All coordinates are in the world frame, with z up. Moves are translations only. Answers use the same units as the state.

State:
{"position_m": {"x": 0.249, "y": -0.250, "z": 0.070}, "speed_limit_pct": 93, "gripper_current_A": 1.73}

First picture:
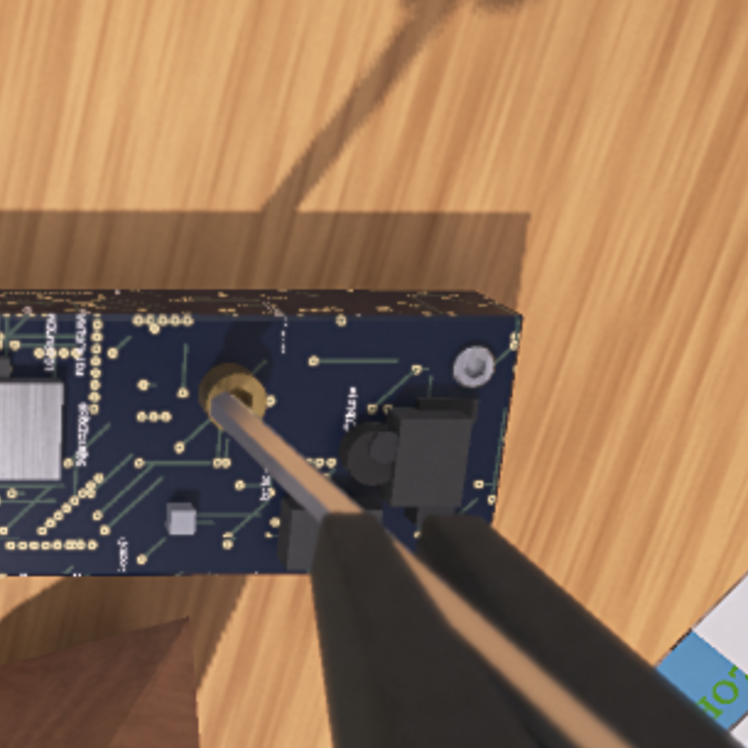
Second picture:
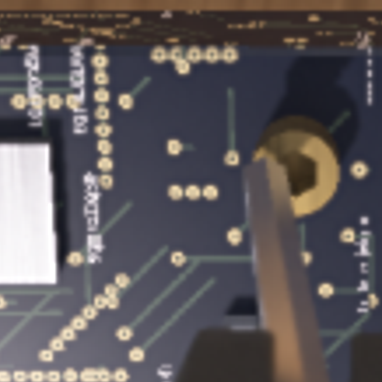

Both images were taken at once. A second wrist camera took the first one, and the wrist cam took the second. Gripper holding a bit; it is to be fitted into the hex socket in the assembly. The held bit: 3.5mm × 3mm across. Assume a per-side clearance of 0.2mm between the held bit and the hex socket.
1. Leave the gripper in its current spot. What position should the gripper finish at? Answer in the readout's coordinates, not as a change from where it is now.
{"x": 0.249, "y": -0.250, "z": 0.070}
